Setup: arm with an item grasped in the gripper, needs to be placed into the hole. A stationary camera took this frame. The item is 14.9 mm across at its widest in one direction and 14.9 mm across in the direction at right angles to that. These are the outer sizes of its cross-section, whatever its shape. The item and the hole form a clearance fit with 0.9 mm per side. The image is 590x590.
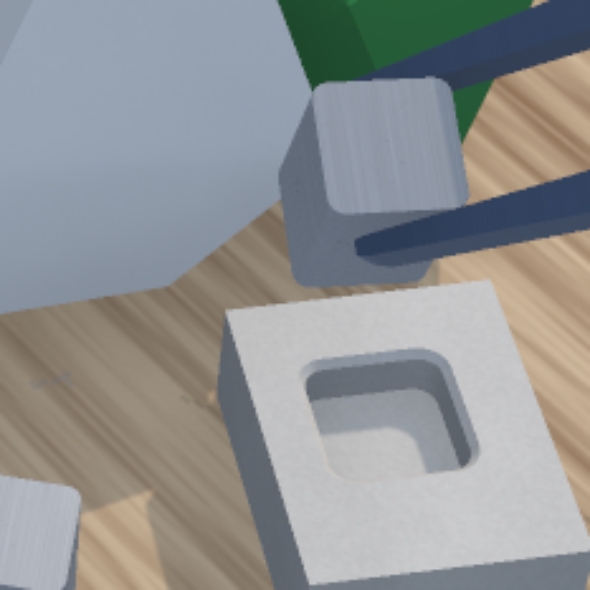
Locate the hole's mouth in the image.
(387, 414)
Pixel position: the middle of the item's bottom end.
(351, 221)
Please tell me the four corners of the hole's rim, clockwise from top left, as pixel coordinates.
(300, 367), (437, 351), (477, 462), (336, 479)
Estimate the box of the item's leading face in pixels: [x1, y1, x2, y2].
[275, 156, 428, 288]
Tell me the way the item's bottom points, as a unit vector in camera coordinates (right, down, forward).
[0.00, 0.45, 0.89]
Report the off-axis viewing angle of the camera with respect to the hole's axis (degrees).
39°
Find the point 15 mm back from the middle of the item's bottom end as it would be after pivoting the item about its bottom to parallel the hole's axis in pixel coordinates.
(364, 128)
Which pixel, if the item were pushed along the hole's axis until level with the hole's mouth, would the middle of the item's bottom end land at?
(323, 421)
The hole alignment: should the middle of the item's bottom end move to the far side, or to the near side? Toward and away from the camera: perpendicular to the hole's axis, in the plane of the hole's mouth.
Far side
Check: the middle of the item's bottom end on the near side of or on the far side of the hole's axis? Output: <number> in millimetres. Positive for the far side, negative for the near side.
-2.7
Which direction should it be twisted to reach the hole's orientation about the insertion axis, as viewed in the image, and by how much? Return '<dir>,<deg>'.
counterclockwise,4
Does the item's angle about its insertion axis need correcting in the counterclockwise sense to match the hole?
Yes.
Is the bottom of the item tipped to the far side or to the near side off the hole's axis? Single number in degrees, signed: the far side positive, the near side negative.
19
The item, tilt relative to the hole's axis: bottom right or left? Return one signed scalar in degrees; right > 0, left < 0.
-8
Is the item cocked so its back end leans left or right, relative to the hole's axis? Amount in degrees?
Right, 8°
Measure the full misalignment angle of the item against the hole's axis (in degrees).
21°
